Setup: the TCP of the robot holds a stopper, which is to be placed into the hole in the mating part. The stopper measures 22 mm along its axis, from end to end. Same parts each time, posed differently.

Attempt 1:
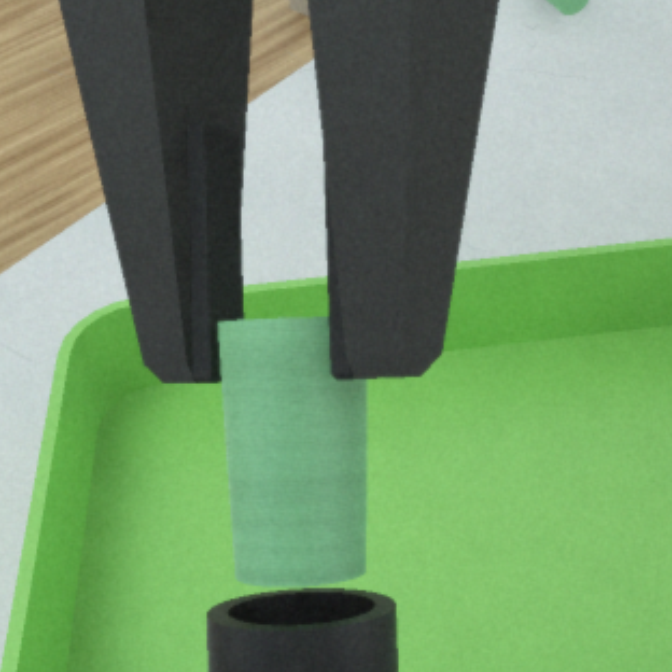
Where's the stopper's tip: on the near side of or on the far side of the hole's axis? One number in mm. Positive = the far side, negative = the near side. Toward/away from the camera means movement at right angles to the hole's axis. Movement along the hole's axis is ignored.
0
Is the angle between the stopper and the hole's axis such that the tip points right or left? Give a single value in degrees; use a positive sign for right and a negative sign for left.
0
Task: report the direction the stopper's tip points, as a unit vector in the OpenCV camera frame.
[0.04, 1.00, -0.04]
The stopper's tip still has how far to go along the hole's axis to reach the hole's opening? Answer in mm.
3 mm

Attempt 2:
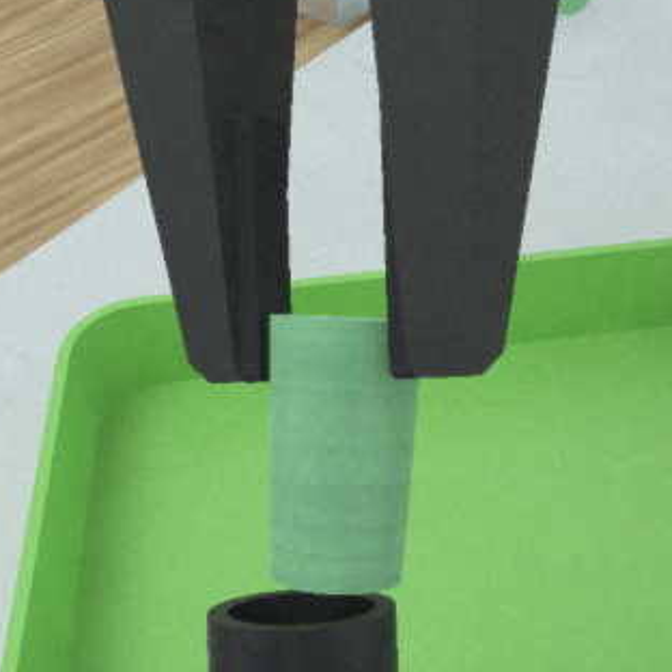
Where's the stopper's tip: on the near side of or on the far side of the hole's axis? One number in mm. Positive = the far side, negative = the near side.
-2
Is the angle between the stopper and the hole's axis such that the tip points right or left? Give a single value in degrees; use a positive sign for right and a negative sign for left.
-4
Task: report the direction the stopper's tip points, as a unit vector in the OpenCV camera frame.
[-0.05, 1.00, 0.01]
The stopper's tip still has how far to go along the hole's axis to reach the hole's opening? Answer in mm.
3 mm

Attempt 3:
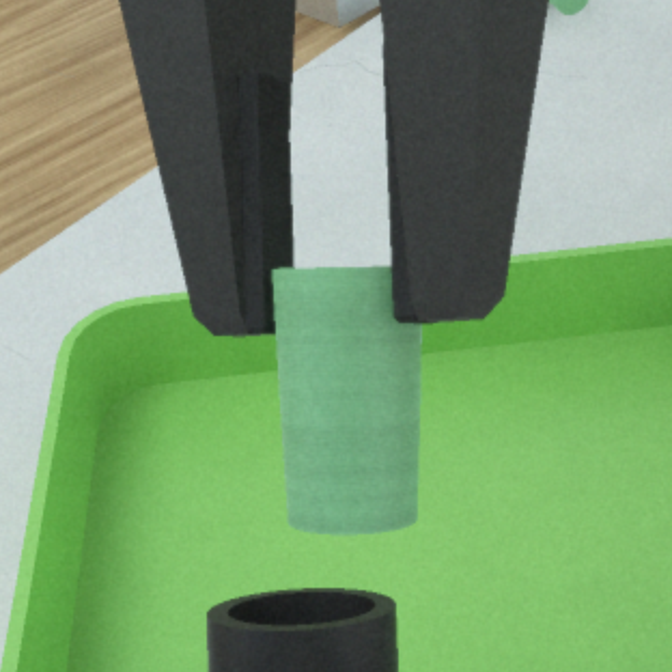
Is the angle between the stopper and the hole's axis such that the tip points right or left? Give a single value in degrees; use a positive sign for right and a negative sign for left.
-1
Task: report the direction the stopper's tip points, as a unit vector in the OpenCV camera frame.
[0.02, 1.00, 0.03]
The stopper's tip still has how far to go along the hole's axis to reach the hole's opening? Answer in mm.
7 mm

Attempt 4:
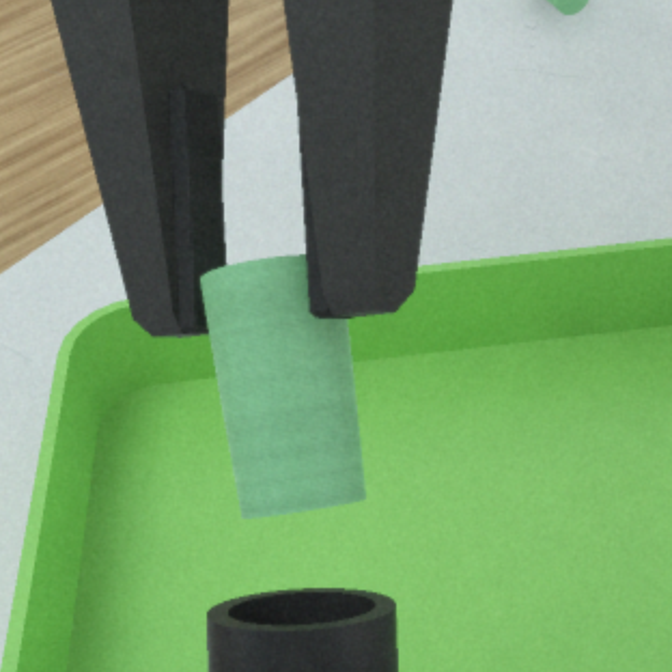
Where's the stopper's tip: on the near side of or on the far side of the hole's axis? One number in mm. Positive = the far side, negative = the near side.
3
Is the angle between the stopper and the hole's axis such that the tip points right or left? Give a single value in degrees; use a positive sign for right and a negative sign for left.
6
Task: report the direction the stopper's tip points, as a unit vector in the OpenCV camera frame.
[0.15, 0.98, -0.12]
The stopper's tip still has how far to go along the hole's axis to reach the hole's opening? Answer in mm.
8 mm

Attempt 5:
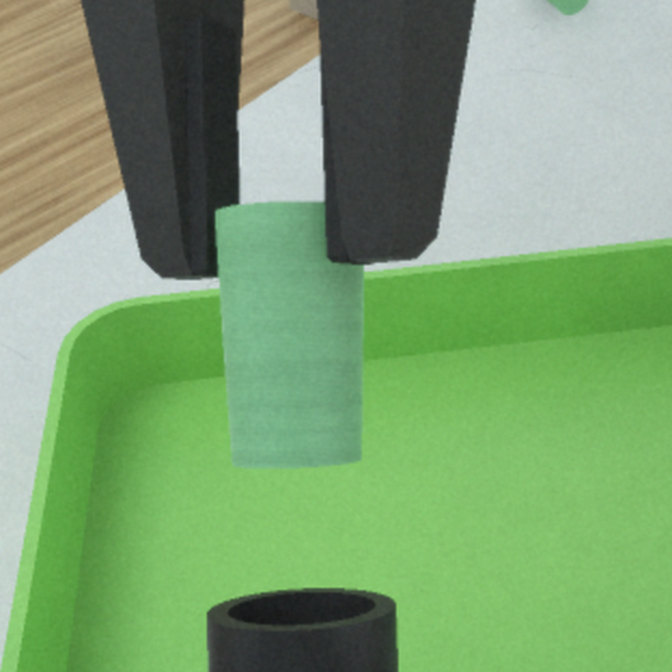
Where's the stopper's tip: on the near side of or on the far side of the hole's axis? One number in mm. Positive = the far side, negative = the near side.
0
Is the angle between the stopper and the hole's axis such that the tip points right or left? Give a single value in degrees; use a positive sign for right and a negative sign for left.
0
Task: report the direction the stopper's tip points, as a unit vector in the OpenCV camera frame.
[0.04, 1.00, -0.04]
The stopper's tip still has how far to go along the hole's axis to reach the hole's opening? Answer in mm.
13 mm

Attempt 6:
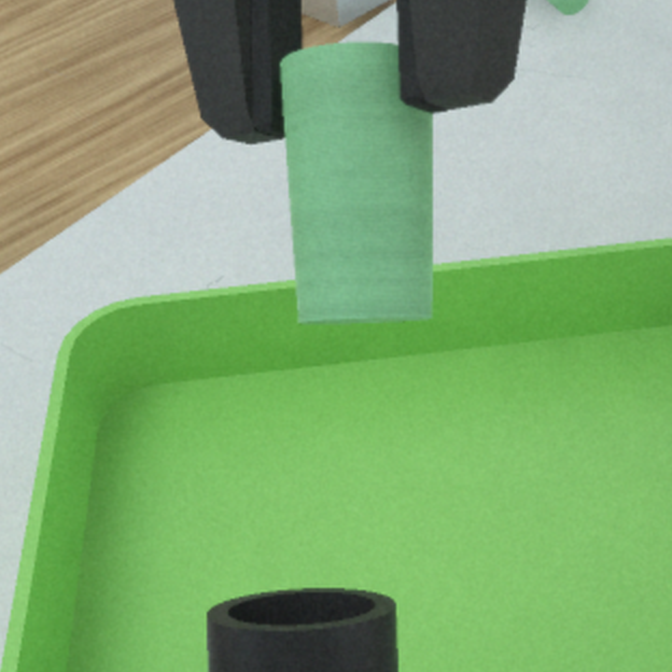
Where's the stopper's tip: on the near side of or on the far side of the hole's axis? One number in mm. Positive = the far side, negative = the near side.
-4
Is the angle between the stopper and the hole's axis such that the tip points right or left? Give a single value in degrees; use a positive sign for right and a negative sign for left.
0
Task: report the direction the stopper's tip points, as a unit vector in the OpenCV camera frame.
[0.04, 1.00, -0.04]
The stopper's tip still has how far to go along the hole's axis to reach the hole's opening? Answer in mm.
25 mm

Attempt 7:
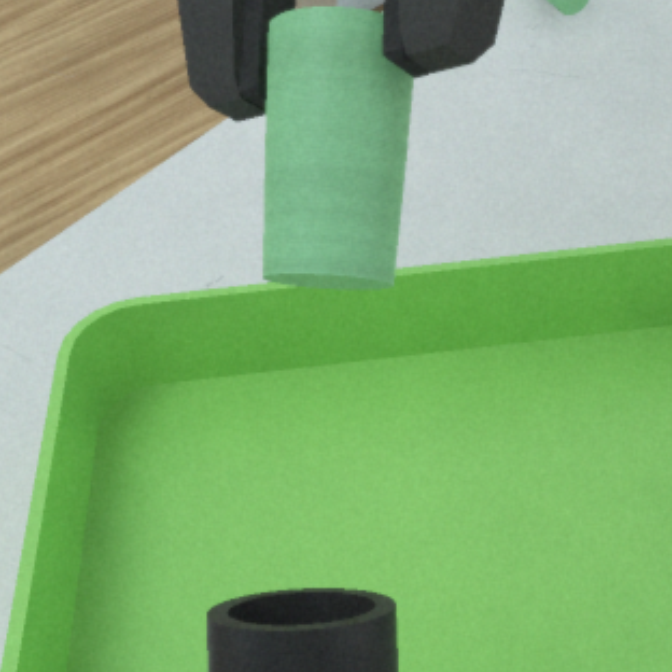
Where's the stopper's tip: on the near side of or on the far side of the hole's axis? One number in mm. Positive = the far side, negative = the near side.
-2
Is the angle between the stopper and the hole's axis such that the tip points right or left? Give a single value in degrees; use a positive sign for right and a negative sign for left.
-5
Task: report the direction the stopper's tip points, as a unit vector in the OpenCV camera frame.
[-0.06, 1.00, -0.08]
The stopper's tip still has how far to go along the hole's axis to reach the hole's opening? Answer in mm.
28 mm

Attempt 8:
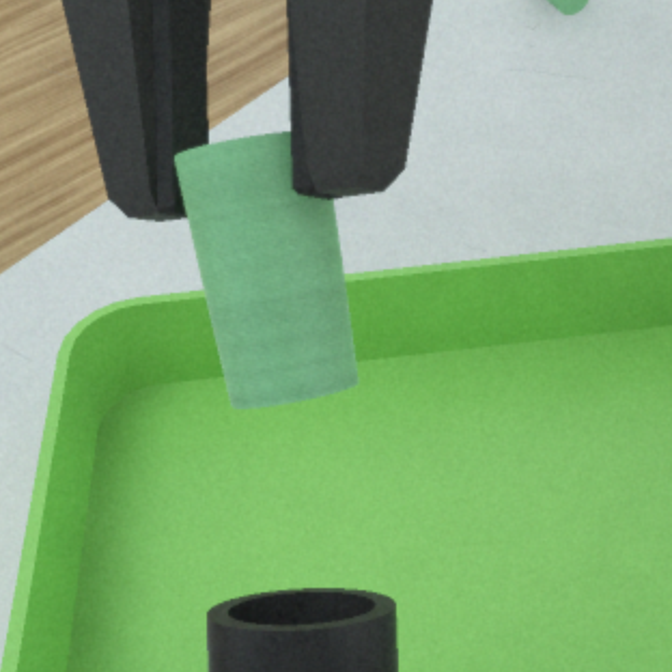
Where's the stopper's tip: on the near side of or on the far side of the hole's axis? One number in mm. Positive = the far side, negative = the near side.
0
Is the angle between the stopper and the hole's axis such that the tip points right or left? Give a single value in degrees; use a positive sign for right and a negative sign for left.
9
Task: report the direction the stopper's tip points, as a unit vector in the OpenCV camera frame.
[0.18, 0.98, 0.06]
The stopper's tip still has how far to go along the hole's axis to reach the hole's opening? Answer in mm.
19 mm
